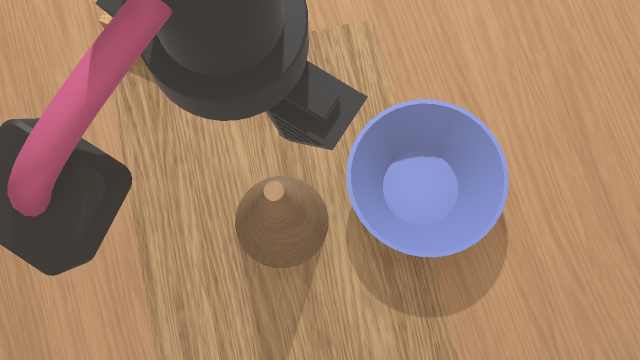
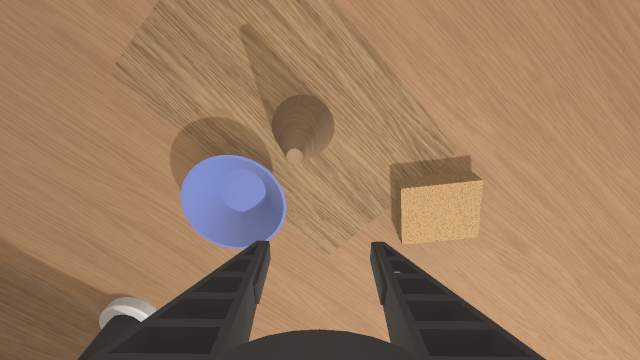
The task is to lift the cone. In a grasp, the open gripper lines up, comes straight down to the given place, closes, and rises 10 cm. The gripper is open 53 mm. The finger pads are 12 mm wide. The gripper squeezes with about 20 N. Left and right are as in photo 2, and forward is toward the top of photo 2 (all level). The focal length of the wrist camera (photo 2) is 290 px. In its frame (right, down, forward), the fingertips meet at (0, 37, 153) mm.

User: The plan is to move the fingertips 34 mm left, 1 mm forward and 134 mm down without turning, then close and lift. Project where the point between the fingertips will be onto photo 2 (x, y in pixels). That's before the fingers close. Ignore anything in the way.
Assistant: (285, 165)

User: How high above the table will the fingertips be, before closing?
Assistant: 99 mm

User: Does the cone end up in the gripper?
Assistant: No

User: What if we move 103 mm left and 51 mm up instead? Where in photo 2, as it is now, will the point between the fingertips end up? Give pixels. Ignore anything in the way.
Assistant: (39, 333)

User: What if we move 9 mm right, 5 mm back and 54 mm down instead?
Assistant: (333, 210)

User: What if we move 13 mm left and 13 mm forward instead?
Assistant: (294, 229)

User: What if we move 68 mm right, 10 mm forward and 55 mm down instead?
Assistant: (418, 191)
